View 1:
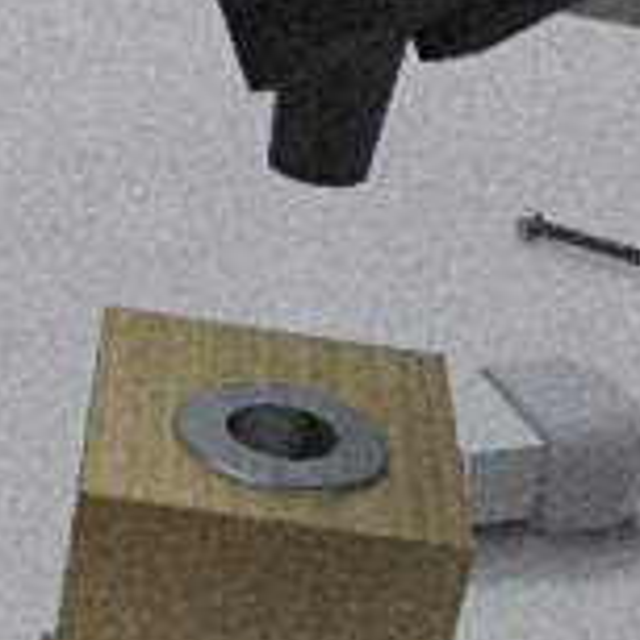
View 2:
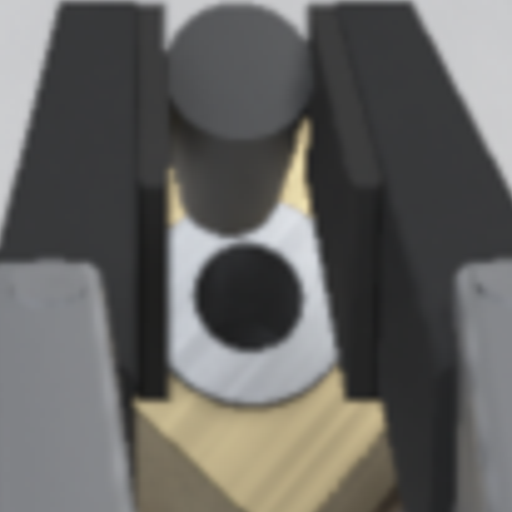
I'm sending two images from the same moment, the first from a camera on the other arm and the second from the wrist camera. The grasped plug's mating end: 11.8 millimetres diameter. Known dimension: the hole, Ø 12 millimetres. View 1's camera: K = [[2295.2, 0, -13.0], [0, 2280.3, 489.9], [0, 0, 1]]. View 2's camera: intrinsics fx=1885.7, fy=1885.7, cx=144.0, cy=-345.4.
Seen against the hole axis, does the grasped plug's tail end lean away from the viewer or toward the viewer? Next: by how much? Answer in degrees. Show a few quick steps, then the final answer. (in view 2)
If it were straight, the grasped plug would be seen about 23° from end-on
It's seen about 23° from end-on
Its tail end leans 23 - 23 = 0°
Answer: 0°

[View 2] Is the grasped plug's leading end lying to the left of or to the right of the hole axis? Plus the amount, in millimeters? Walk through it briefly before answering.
Leading end at (228, 187), hole at (248, 296)
Gap along the axis ≈ 30.2 mm
Pushed straight in, it lands at (218, 299)
Its miss has a component of 29.2 px to the left
Scale that way ≈ 9.43 px/mm
Offset = 29.2 / 9.43 = 3.1 mm
Answer: 3.1 mm left

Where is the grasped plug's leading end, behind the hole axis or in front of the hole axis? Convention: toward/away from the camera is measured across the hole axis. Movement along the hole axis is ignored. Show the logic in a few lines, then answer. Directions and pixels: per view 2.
View 2: leading end at (228, 187), hole at (248, 296)
View 1: leading end at (317, 167), hole at (283, 431)
Let g be the gap along the axis, d the offset away from view 2's camera, and s the offset to the right in view 2
s ≈ -3.1 mm
In view 2 it looks 9.3 mm out along the axis: 0.34 g + 0.94 d + 0.02 s = 9.3
In view 1 it looks 25.6 mm out along the axis: 0.89 g + 0.35 d + 0.3 s = 25.6
Solving: g = 30.2 mm, d = -1.0 mm
Answer: in front
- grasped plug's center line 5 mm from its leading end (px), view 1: (327, 118)
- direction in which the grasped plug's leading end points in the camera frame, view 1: [-0.11, 0.86, 0.50]
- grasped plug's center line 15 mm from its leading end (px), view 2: (234, 119)
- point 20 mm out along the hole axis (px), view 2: (257, 224)
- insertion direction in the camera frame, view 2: [0.00, 0.62, 0.79]
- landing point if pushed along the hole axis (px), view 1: (263, 439)

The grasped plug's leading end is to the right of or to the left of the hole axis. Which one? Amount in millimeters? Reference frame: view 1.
1.8 mm left

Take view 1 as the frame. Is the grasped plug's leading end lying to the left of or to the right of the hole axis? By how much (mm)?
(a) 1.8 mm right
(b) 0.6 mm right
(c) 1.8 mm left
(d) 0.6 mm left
c
